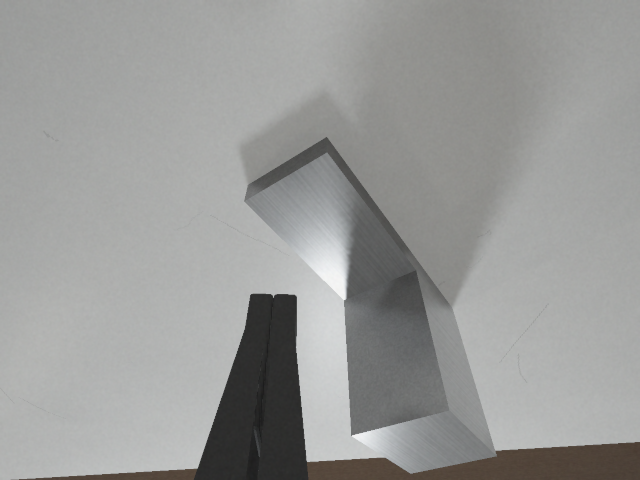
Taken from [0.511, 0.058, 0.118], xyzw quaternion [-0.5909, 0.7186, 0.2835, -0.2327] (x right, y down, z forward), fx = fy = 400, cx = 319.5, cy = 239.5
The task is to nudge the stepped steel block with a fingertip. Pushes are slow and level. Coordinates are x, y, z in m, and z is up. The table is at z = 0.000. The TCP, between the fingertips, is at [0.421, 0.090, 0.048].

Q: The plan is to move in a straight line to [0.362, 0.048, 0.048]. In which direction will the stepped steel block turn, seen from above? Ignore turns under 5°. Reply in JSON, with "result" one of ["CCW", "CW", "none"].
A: {"result": "none"}
